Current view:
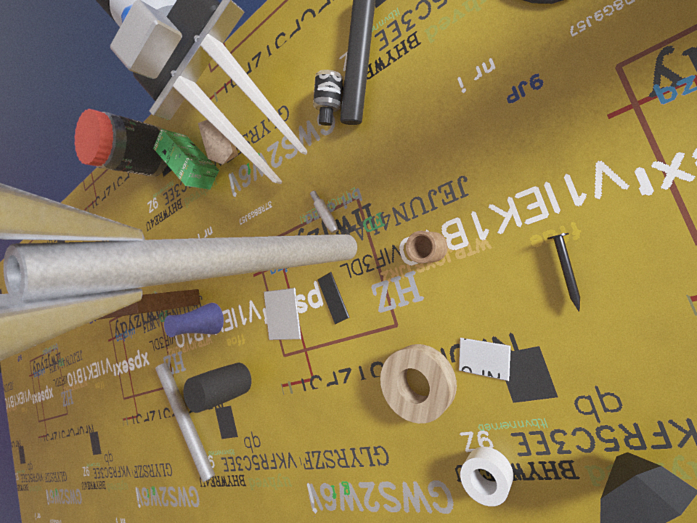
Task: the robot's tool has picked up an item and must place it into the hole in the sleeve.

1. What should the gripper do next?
Tilt the item's rear end 3° toward the top of the picture, pivoting on its tip. Shift the item 11.2 mm toward the viewer. Then push it straight in.
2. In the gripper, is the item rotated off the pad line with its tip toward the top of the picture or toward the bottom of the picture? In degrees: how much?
3° up
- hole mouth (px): (420, 247)
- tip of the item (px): (346, 247)
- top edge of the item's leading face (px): (345, 234)
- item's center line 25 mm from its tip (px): (316, 249)
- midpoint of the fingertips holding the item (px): (134, 264)
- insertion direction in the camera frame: [0.54, -0.02, 0.84]
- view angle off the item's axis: 33°
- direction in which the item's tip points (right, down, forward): [0.54, -0.06, 0.84]
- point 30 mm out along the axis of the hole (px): (401, 246)
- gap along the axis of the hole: 73.4 mm
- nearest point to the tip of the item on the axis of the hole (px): (364, 246)
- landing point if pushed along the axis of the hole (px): (404, 247)
